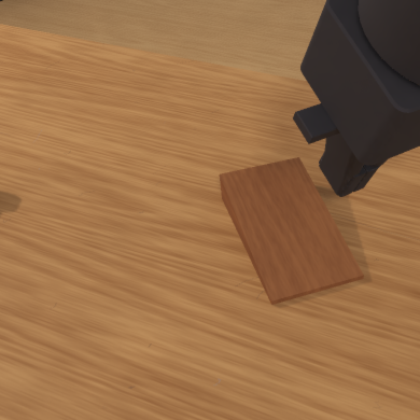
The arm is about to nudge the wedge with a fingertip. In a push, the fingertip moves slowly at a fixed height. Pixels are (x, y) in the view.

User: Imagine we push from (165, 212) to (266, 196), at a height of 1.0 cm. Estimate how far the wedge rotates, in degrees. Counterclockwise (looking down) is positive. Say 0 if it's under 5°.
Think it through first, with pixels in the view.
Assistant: In the view, it goes mostly right.
The center of mass is at (279, 215). Projected to the push's height, it's at (279, 210).
The push's line passes above the center of mass.
Pushing right, above the center of mass, turns it clockwise.
Answer: -19
